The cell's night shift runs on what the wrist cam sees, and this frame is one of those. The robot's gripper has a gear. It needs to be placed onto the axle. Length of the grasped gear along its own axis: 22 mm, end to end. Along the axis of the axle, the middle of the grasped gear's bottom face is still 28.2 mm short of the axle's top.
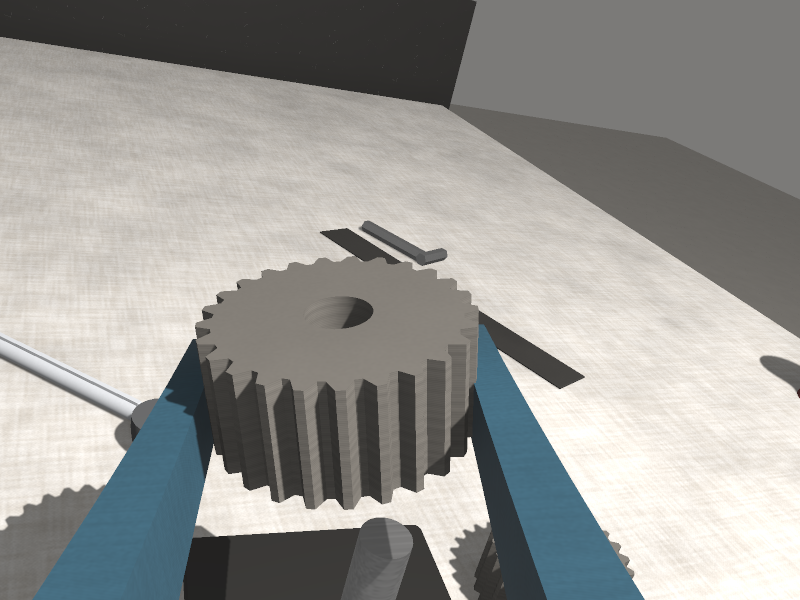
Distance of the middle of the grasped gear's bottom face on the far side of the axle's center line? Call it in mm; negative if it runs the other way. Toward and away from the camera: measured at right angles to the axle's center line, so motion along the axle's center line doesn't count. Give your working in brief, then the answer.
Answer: Leading end at (345, 418), axle at (386, 537)
Gap along the axis ≈ 28.2 mm
Pushed straight on, it lands at (318, 531)
Its miss has a component of 12.8 px nearer to the camera
Scale that way ≈ 3.64 px/mm
Offset = 12.8 / 3.64 = 3.5 mm
Answer: -3.5

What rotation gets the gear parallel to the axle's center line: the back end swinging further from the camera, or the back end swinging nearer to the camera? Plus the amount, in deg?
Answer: further, 3 degrees

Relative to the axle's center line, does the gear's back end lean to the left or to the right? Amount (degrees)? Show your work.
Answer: Leading end at (345, 418)
20 mm back along its center line: (338, 321)
If it were straight, that would be at (368, 323)
The difference has a component of 28.7 px to the left
At about 5.92 px/mm, that's 28.7 / 5.92 = 4.8 mm
Its back end leans asin(4.8 / 20) = 14° that way, so its leading end points to the right
Answer: left, 14 degrees

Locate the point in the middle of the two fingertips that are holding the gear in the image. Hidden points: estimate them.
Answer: (341, 351)

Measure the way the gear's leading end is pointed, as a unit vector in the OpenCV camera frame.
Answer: [0.03, 0.89, 0.46]

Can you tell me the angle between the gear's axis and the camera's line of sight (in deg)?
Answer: 54 degrees

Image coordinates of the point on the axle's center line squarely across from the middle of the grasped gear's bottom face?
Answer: (419, 426)

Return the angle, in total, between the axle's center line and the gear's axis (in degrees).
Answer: 14 degrees
